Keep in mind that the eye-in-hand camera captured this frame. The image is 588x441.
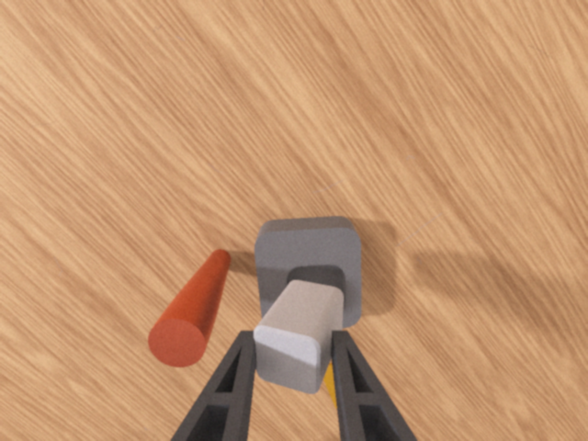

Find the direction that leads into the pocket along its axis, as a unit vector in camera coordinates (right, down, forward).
[0.01, -0.30, 0.95]
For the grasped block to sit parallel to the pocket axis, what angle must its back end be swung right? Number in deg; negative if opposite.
+20
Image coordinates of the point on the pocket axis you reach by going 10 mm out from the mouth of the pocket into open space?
(317, 304)
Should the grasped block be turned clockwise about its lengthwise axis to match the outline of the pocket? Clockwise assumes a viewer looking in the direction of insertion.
No
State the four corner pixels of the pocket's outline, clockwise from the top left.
(285, 268), (345, 264), (346, 316), (289, 319)
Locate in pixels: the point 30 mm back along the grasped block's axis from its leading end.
(285, 361)
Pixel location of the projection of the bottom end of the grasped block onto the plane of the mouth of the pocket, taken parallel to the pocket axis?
(311, 264)
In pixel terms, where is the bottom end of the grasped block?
(315, 306)
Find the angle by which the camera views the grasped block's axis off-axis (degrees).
37°
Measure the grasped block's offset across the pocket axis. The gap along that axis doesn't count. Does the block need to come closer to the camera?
No.
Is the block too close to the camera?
Yes.
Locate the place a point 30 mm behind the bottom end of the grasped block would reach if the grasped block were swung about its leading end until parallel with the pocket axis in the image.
(321, 362)
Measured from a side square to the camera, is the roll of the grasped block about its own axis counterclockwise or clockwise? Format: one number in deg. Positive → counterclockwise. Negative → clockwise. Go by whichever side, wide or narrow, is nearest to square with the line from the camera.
+23
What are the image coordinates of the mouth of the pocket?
(316, 293)
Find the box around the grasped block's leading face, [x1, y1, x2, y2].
[291, 279, 342, 333]
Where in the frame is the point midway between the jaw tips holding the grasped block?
(293, 341)
